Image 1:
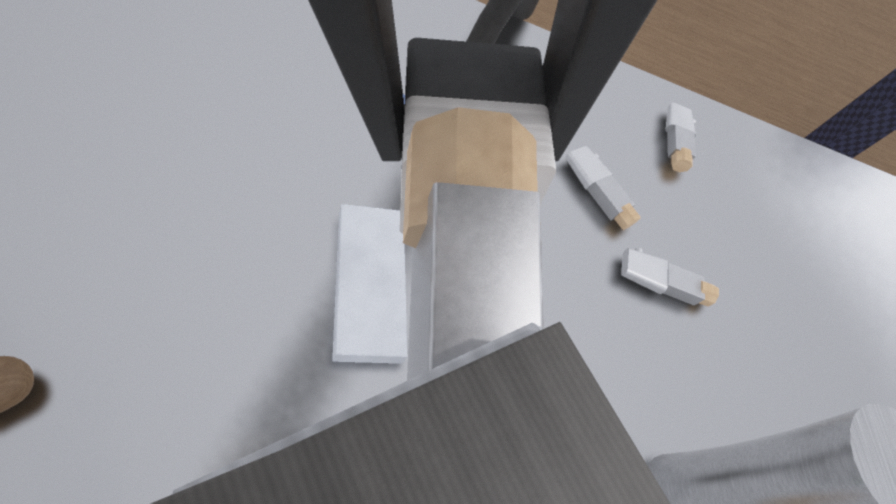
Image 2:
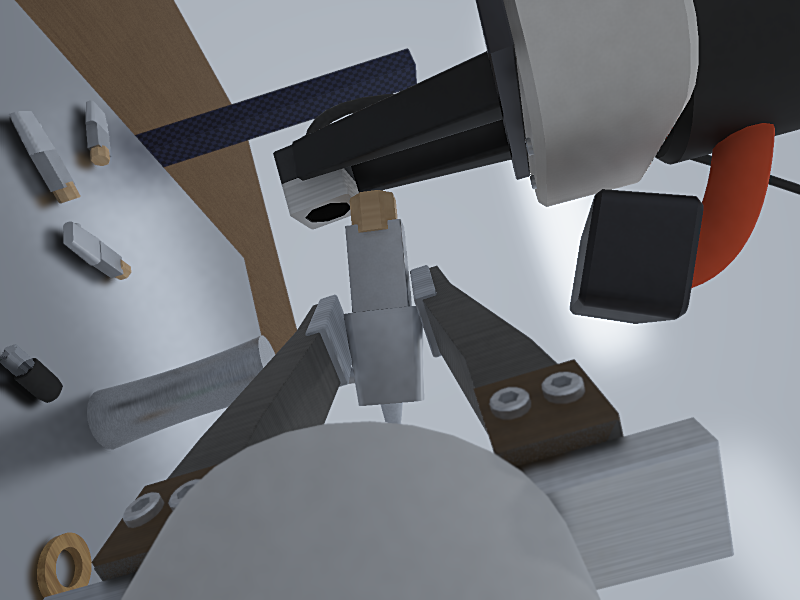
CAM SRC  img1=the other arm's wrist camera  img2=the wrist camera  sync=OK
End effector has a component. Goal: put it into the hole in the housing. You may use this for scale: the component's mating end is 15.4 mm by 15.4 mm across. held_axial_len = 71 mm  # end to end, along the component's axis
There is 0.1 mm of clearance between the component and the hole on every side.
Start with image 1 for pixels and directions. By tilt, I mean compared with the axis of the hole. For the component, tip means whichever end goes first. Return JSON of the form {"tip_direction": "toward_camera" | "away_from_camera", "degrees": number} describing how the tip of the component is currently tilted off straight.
{"tip_direction": "toward_camera", "degrees": 11}
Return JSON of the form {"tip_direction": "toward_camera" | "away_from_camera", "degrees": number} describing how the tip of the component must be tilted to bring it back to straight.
{"tip_direction": "away_from_camera", "degrees": 11}
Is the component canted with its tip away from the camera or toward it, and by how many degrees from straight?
Tip toward the camera, 11°
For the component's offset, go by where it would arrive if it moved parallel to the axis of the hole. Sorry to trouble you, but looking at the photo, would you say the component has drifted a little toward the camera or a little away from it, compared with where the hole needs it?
toward
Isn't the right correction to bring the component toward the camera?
No
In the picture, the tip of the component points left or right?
right
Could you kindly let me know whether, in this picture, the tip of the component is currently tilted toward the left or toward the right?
The tip is tilted toward the right.
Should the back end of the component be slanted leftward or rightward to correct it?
It should be slanted rightward.
